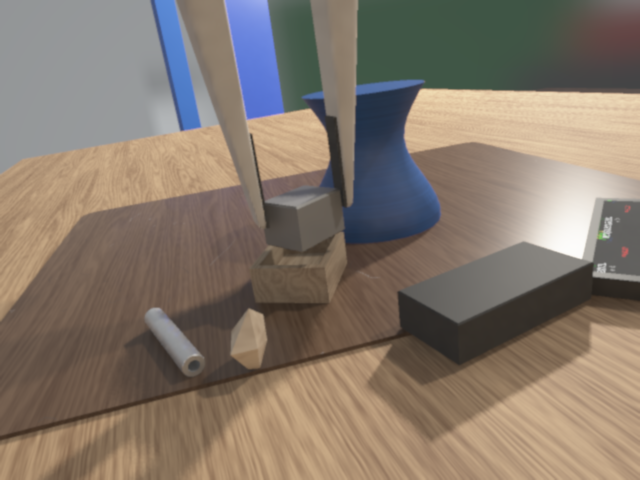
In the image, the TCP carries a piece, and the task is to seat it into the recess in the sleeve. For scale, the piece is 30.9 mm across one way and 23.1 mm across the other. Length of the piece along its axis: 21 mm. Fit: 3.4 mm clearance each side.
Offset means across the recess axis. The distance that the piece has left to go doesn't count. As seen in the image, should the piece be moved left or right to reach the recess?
Left
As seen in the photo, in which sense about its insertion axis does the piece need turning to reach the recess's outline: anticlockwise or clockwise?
anticlockwise
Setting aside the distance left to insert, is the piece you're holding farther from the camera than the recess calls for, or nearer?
Nearer
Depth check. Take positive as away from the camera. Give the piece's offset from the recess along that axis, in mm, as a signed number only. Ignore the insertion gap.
-10
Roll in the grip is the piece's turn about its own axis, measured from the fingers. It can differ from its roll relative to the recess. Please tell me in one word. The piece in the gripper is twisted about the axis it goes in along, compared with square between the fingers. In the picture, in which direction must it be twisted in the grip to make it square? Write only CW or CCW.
CW
